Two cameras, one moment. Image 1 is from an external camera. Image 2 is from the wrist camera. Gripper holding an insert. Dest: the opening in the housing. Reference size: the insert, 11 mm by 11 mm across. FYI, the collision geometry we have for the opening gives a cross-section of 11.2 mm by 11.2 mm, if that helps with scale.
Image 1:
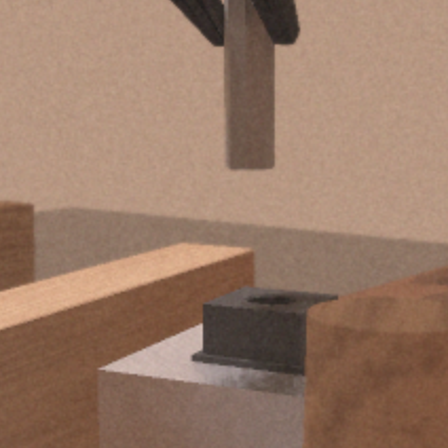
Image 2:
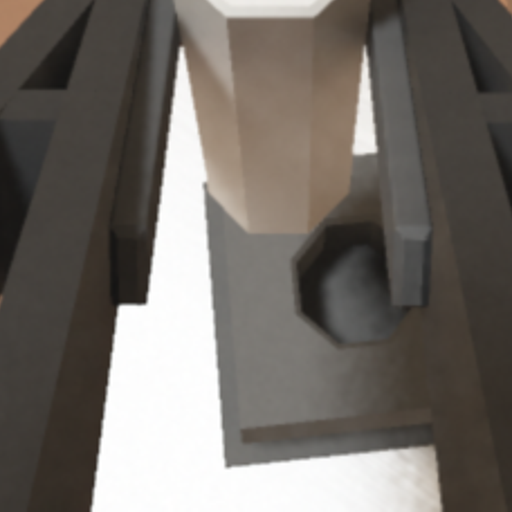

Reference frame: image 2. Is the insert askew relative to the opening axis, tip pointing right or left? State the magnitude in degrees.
1.0° right
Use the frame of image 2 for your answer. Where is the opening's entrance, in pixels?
(357, 280)
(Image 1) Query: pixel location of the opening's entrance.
(271, 299)
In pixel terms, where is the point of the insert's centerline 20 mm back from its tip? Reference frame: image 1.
(249, 84)
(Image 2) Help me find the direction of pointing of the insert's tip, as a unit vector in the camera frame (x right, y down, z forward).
[-0.02, 0.47, 0.88]
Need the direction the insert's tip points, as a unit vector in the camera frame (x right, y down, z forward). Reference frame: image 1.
[0.01, 0.99, 0.11]
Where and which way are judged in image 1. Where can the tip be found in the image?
(249, 168)
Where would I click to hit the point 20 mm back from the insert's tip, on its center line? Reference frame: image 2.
(276, 82)
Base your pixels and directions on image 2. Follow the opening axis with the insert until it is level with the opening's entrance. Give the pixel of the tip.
(276, 251)
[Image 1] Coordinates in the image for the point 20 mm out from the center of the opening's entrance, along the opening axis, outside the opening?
(272, 215)
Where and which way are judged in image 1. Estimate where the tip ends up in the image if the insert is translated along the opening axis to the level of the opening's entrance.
(248, 294)
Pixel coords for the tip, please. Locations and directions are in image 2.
(279, 165)
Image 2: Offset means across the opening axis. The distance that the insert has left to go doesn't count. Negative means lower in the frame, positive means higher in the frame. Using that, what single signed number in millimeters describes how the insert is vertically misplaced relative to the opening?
+2.6 mm
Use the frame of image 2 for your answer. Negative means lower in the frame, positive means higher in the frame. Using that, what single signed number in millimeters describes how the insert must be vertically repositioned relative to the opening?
-2.6 mm
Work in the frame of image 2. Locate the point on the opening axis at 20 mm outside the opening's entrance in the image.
(369, 231)
